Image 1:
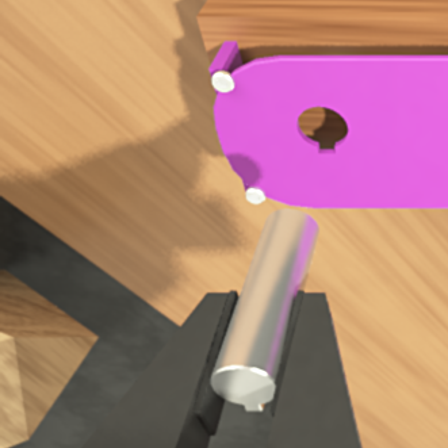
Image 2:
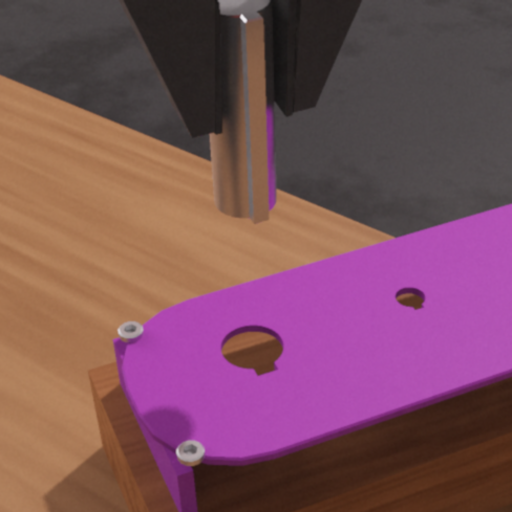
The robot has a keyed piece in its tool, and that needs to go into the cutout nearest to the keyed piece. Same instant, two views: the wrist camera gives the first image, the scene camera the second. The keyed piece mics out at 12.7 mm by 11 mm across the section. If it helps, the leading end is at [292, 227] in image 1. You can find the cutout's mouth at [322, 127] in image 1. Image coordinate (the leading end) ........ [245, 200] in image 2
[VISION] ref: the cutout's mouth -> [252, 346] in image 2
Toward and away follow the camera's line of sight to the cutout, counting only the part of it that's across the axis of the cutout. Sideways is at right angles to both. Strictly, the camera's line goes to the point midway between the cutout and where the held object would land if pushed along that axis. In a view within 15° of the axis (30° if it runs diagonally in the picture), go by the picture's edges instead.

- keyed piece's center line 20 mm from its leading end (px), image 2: [240, 101]
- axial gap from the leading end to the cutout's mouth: 35 mm
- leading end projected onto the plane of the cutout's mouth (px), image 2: [252, 345]
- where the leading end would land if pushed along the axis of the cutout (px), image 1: [322, 126]

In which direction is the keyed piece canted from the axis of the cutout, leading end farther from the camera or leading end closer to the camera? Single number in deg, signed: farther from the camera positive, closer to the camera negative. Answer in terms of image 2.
0

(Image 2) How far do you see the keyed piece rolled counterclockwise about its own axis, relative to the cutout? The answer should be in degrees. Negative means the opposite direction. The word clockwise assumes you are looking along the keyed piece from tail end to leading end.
0

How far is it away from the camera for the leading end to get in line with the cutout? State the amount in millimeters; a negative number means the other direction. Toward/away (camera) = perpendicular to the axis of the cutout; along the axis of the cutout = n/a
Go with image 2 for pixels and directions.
0
